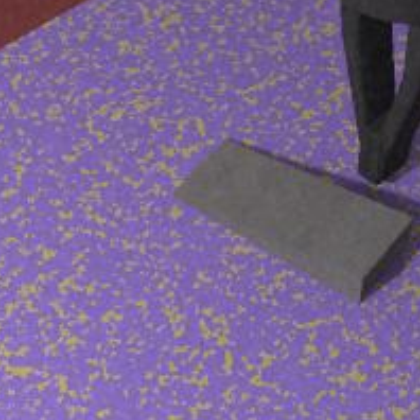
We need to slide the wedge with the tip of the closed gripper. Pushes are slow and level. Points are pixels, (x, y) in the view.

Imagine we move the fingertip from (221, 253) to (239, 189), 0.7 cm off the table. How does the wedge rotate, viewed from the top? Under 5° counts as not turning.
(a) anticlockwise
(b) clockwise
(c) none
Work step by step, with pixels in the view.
In the view, it goes mostly up.
The center of mass is at (312, 224).
The push's line passes left of the center of mass.
Pushing up, left of the center of mass, turns it clockwise.
Answer: b
